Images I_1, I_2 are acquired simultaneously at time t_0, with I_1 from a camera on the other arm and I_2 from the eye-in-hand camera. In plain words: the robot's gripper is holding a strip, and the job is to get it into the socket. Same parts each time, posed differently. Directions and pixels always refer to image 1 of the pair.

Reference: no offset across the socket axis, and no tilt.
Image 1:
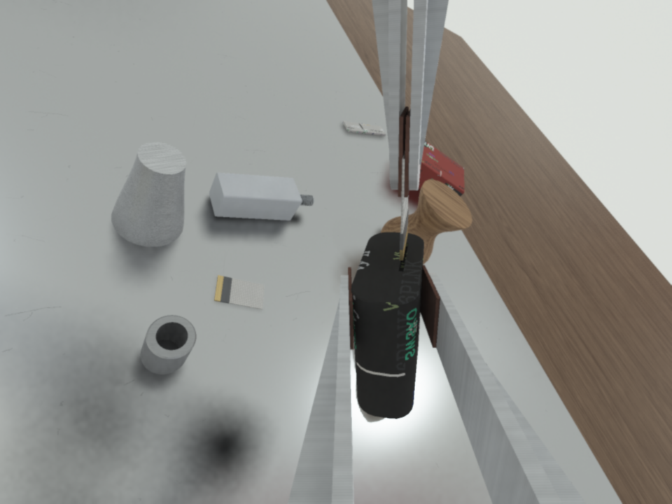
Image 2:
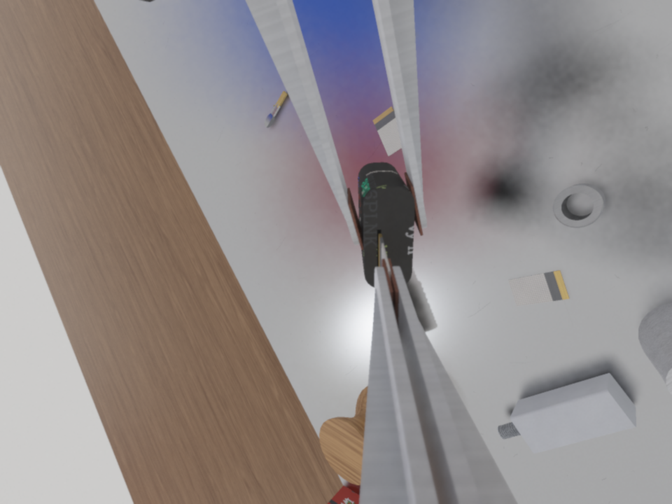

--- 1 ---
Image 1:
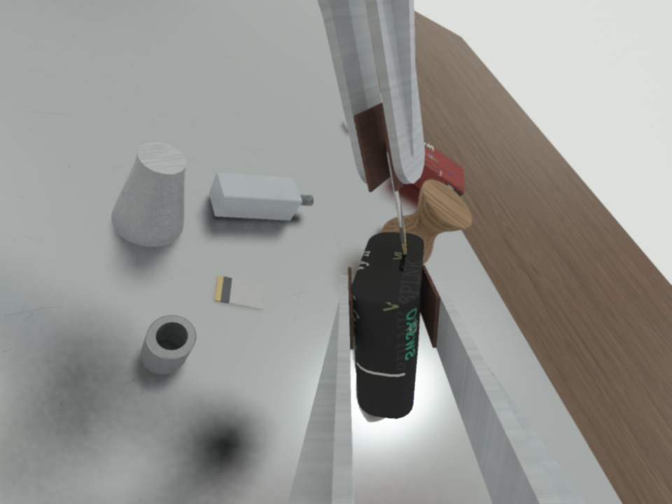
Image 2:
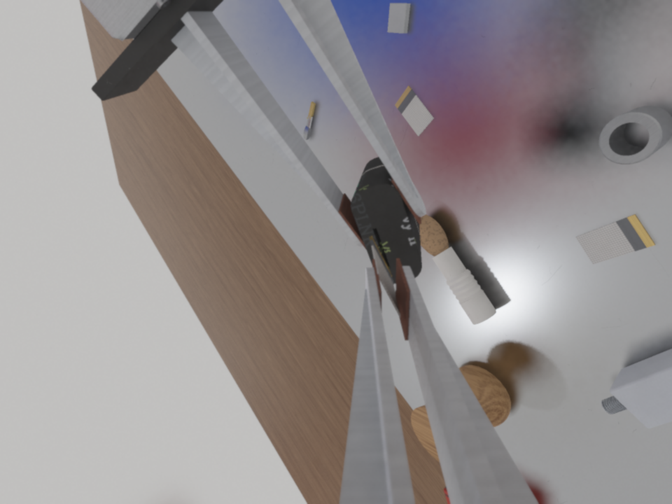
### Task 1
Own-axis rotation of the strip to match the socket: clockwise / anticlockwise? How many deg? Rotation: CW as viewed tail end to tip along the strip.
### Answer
Clockwise, 7 degrees
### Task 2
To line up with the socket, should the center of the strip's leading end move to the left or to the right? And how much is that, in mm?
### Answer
Left, 0.1 mm
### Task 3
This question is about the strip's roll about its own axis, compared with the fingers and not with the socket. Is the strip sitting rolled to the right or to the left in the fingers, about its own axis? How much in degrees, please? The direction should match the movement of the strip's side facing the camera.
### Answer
Right, 25 degrees
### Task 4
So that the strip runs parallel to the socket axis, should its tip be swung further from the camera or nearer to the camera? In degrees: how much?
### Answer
Further, 1 degree
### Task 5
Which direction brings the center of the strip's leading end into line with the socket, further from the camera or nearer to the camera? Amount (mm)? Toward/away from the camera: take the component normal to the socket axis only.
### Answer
Further, 0.1 mm
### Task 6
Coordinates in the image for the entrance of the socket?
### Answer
(403, 255)
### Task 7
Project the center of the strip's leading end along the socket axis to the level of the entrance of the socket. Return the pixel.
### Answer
(403, 256)
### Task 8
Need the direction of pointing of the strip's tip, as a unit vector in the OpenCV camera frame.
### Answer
[0.23, 0.87, 0.44]

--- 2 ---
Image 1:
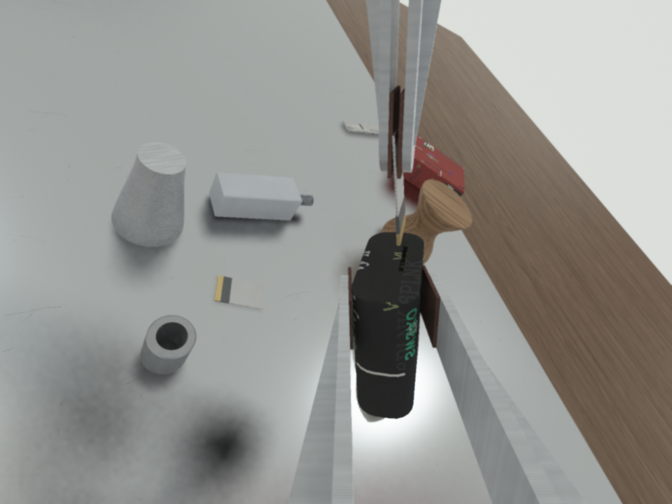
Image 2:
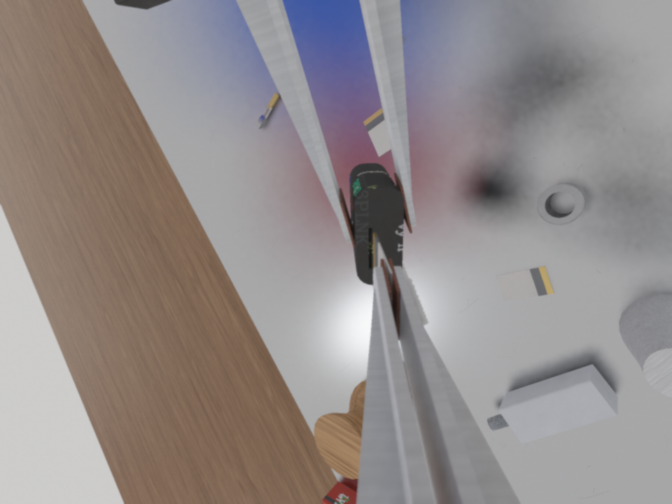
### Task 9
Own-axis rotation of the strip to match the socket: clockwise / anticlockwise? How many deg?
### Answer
0 degrees
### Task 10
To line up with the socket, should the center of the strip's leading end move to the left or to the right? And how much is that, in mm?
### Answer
Right, 0.9 mm
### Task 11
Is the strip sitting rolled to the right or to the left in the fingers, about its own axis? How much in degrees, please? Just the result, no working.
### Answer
0 degrees
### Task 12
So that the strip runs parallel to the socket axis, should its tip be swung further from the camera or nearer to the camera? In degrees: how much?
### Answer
Further, 3 degrees
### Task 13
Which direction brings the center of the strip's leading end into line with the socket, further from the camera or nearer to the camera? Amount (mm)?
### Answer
Further, 2.4 mm
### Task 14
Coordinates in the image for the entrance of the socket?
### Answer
(403, 255)
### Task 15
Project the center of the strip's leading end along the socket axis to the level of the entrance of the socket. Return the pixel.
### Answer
(400, 259)
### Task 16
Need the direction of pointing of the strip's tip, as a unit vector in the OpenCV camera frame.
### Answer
[0.12, 0.89, 0.43]

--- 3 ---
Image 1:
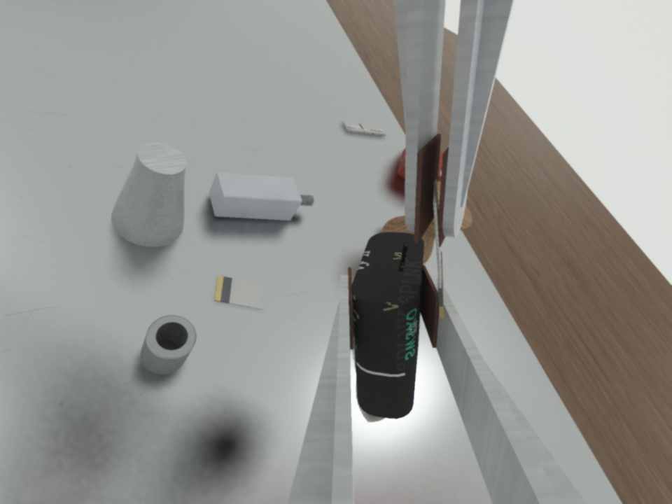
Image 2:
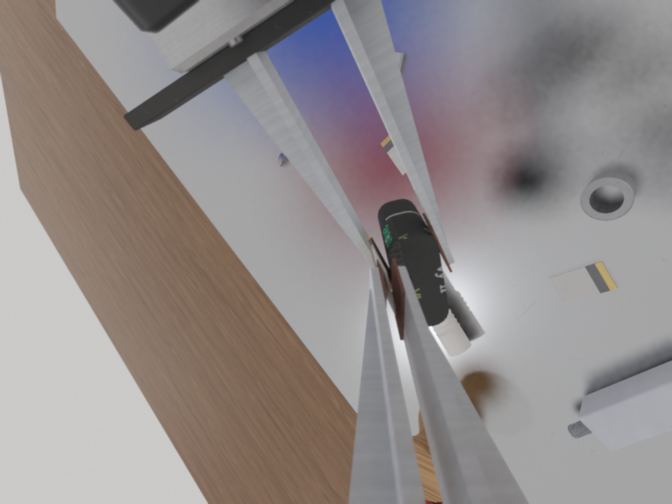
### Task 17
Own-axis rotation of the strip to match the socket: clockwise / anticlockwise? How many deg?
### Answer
Clockwise, 1 degree
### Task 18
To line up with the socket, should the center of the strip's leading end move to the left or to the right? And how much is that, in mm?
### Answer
Left, 12.9 mm
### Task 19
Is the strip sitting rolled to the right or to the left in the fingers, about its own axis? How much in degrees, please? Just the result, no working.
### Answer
Right, 13 degrees
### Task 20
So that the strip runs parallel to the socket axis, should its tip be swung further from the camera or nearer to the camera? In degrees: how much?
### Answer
0 degrees
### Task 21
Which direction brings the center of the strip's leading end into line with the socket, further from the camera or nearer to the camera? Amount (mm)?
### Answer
Further, 23.8 mm
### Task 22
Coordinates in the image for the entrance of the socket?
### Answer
(403, 255)
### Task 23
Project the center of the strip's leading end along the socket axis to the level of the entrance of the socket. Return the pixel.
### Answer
(441, 297)
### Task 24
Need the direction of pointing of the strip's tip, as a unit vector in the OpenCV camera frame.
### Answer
[0.18, 0.87, 0.46]

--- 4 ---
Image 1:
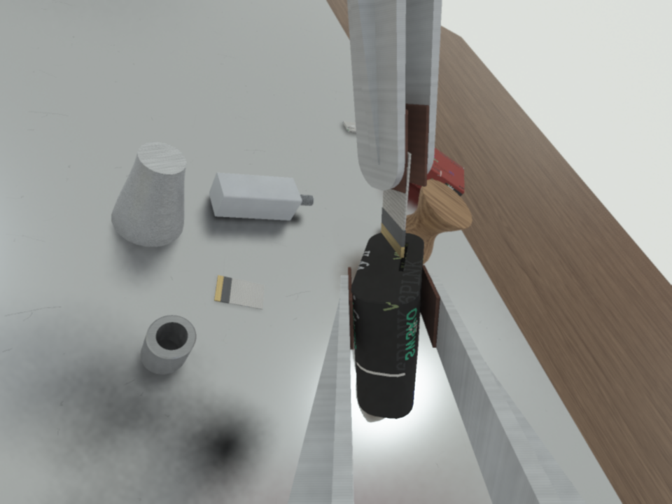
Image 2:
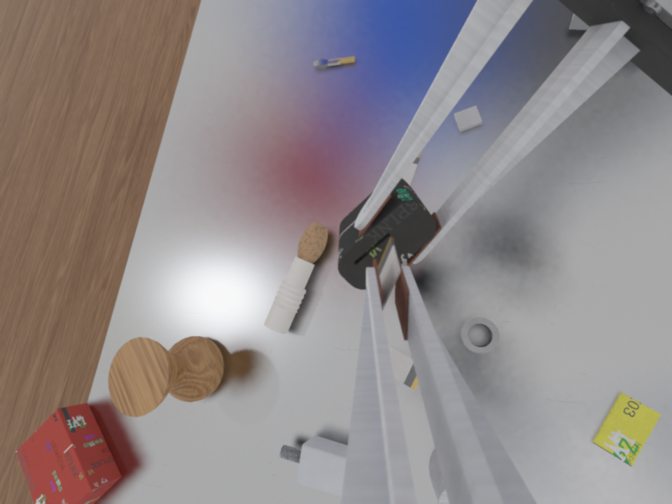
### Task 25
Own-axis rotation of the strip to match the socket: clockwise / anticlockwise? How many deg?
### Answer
Clockwise, 27 degrees
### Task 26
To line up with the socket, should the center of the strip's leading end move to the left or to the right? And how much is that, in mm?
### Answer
Right, 4.3 mm
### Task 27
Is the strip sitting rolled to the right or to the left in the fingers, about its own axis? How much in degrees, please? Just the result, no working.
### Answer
Left, 22 degrees
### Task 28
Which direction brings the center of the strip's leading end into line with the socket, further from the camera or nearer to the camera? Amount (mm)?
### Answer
Further, 1.8 mm
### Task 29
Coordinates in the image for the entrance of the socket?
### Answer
(403, 255)
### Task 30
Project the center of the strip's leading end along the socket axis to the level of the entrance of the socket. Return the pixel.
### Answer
(391, 258)
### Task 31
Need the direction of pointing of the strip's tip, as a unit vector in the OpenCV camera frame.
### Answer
[0.02, 0.87, 0.49]

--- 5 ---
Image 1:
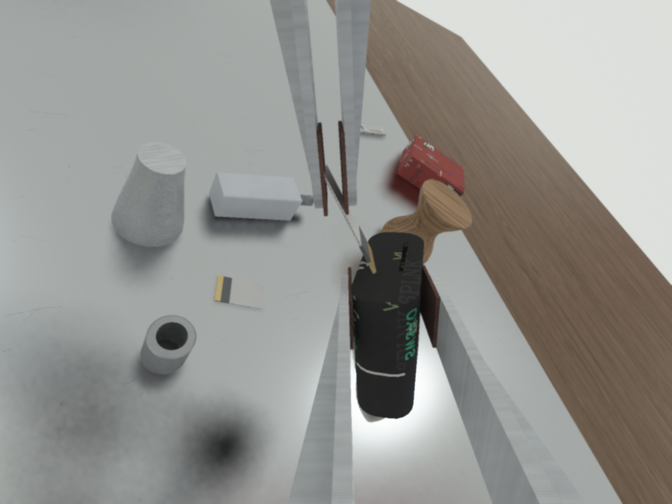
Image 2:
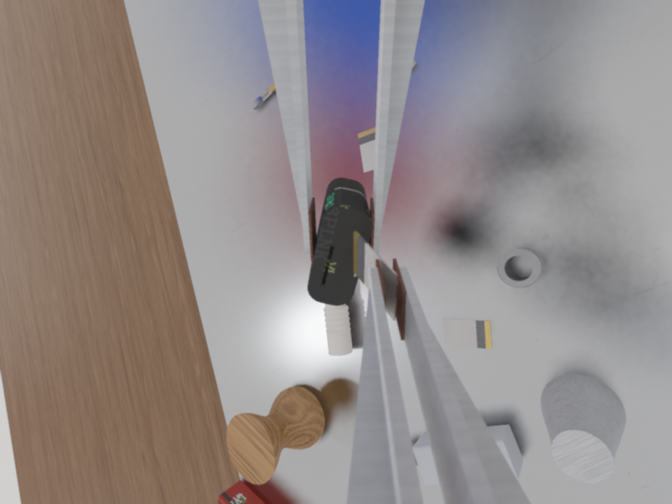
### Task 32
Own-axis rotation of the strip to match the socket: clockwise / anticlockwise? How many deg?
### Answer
Clockwise, 16 degrees
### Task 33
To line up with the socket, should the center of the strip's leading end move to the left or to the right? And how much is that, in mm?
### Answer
Right, 10.9 mm
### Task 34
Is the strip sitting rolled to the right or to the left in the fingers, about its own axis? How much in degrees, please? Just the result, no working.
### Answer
Left, 2 degrees
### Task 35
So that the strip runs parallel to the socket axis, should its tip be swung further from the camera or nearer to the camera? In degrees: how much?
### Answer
Further, 5 degrees
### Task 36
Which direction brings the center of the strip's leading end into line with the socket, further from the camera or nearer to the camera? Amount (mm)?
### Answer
Further, 10.6 mm
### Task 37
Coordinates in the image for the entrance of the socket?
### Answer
(403, 255)
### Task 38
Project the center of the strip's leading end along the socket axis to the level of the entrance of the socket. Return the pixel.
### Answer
(372, 271)
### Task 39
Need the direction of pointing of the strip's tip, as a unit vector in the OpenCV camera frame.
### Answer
[0.46, 0.83, 0.31]
